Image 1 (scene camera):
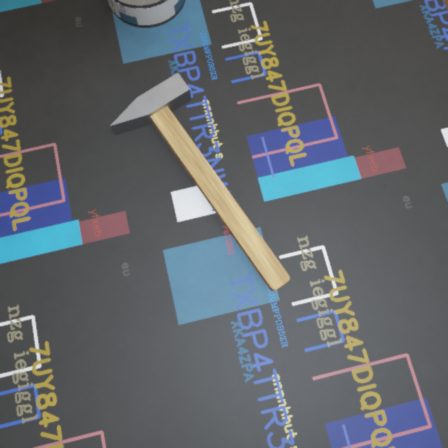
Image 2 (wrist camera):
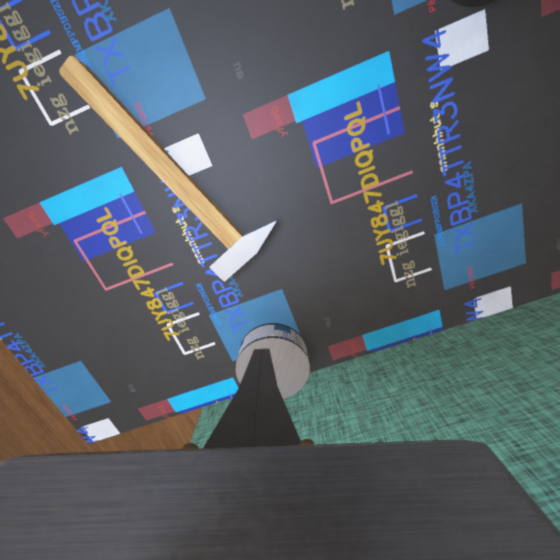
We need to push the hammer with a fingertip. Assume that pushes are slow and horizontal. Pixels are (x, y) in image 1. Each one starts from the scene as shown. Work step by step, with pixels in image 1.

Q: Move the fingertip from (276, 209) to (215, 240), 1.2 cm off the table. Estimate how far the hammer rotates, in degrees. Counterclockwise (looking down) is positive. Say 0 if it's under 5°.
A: Center of mass: (164, 116)
Looking along the push, its line passes 13.4 cm left of the center of mass.
Pushing on the left turns it clockwise.
Answer: -16

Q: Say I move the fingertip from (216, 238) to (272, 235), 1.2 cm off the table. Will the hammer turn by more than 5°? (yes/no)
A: Center of mass: (164, 116)
Looking along the push, its line passes 12.6 cm right of the center of mass.
Pushing on the right turns it counterclockwise.
Answer: yes
